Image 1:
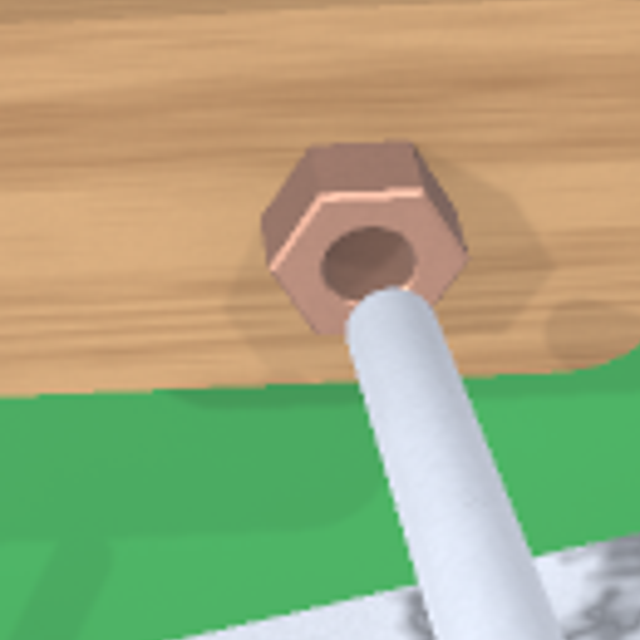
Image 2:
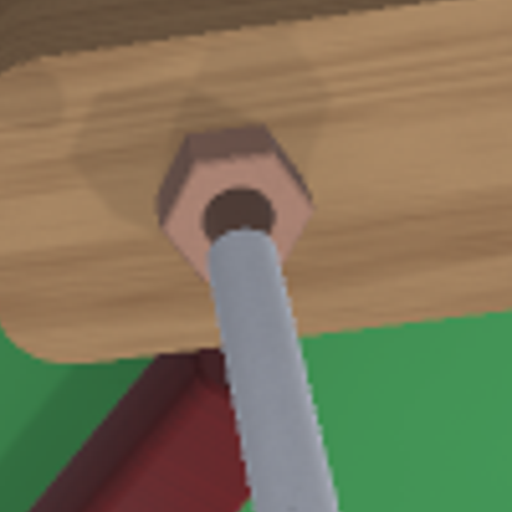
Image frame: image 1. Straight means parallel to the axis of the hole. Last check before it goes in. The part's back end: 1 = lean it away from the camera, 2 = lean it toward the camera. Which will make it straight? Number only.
1
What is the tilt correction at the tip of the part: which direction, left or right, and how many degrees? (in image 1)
Right, 3°
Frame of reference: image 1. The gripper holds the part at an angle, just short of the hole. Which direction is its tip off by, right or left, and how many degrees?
Left, 3 degrees
